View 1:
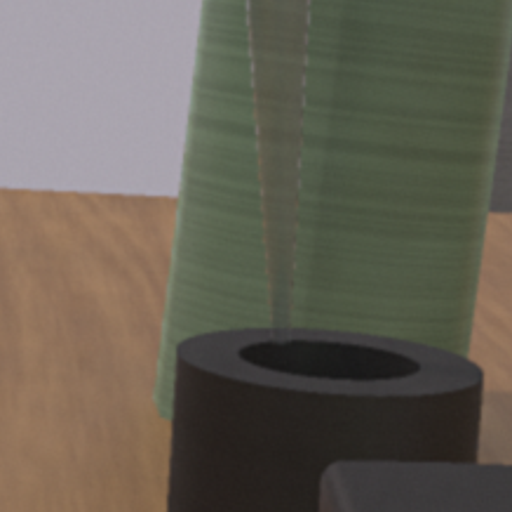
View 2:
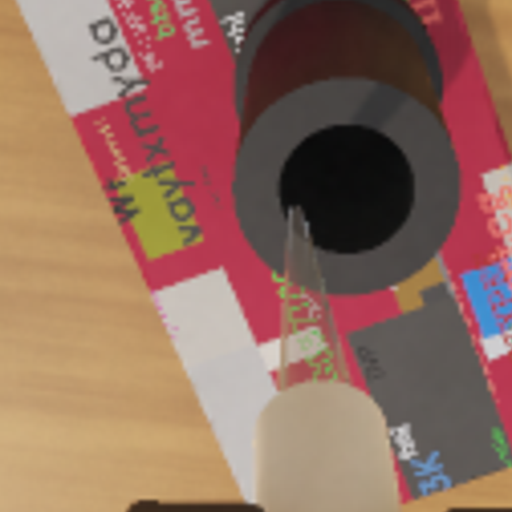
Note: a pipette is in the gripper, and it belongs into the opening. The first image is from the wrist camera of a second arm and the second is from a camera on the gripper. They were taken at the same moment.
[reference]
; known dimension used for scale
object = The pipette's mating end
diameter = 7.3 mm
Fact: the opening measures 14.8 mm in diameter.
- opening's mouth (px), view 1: (328, 359)
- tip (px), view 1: (281, 341)
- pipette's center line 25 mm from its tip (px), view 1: (278, 44)
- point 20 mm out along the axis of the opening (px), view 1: (345, 115)
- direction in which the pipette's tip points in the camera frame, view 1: [0.03, 0.98, 0.18]
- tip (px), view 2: (296, 212)
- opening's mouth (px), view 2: (347, 190)
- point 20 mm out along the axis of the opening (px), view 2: (352, 251)
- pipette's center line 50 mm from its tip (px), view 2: (322, 458)
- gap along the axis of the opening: 0.2 mm
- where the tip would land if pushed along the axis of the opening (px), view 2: (296, 211)
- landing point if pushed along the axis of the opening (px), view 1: (280, 344)

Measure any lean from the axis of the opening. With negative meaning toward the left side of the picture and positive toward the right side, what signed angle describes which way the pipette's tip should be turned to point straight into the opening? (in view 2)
+3°

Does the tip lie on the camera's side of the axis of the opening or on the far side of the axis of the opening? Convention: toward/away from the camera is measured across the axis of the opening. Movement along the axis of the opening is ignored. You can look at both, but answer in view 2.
far side

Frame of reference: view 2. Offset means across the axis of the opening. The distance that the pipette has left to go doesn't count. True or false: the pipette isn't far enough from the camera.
False

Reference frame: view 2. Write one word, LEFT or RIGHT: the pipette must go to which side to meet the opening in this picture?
RIGHT

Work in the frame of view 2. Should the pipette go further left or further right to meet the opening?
right

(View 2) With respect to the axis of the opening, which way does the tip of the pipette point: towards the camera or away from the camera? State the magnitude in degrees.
towards, 5°

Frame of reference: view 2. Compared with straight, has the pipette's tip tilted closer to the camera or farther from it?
Closer to the camera.

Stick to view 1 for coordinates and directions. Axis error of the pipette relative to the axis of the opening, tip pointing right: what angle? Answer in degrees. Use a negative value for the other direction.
4
